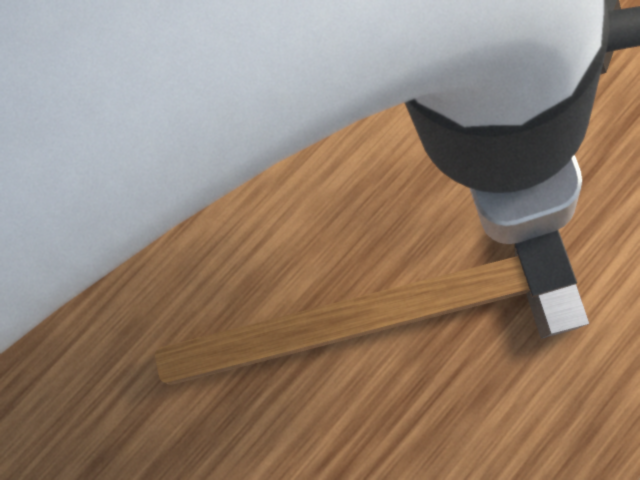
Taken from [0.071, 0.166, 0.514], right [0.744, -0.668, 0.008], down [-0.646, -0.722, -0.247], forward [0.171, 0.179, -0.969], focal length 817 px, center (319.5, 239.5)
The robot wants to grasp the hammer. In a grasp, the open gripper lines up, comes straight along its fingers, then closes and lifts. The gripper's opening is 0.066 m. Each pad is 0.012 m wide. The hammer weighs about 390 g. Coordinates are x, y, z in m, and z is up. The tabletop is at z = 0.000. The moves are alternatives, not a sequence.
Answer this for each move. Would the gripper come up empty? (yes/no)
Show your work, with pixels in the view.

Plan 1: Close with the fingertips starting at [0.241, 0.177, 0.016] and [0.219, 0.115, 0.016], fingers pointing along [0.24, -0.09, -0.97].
Open fingertips: [502, 248] and [548, 346]
Their height above the table: 0.016 m
Way in: clear.
The fingers overlap it by 0.007 m from their tips.
Width at the pads: 0.052 m
Once gripped, the pads press on it about 10° from head-on.
Weight: about 390 g
Center of mass: [517, 280]
The pads can hold that.
Answer: no

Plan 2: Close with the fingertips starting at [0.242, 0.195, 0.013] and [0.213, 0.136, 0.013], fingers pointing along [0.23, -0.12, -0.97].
Open fingertips: [482, 227] and [515, 327]
Their height above the table: 0.013 m
Way in: clear.
The fingers overlap it by 0.006 m from their tips.
Width at the pads: 0.021 m
Once gripped, the pads press on it head-on.
Weight: about 390 g
Center of mass: [517, 280]
The pads can hold that.
Answer: no
